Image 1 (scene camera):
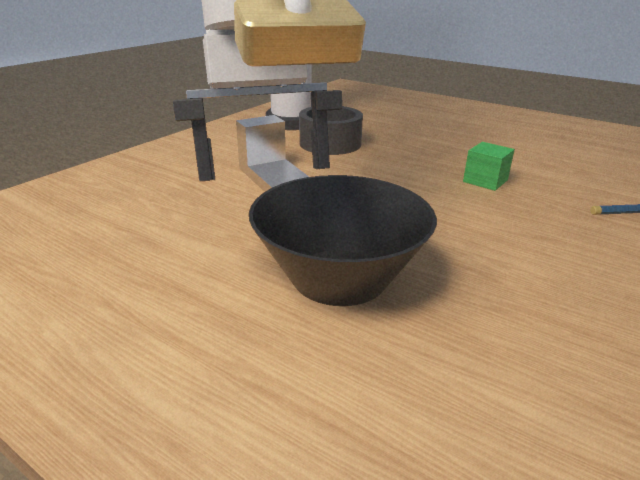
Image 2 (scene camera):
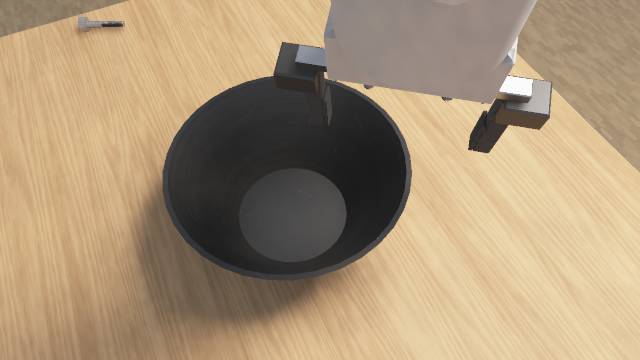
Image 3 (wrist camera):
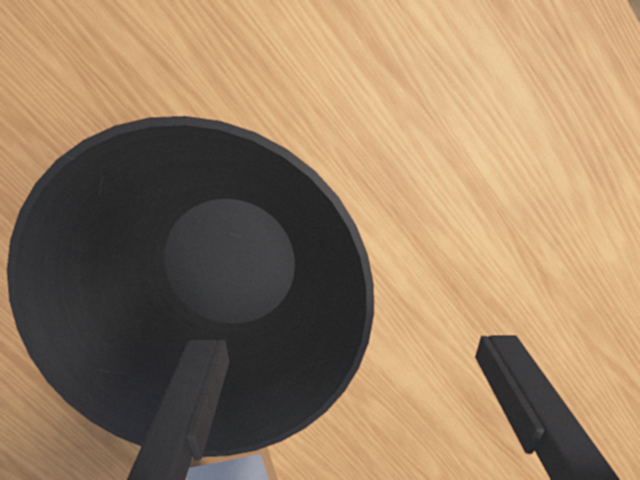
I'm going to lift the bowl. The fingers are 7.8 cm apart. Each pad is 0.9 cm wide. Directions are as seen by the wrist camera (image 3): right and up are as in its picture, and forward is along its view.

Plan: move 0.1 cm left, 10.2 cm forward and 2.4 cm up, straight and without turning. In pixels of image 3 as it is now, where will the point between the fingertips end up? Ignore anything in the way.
(335, 255)

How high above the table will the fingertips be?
0.7 cm

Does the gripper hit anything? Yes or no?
Yes

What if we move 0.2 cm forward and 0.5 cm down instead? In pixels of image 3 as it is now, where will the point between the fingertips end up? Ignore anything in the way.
(352, 362)

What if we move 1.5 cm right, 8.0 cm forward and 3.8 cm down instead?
(366, 371)
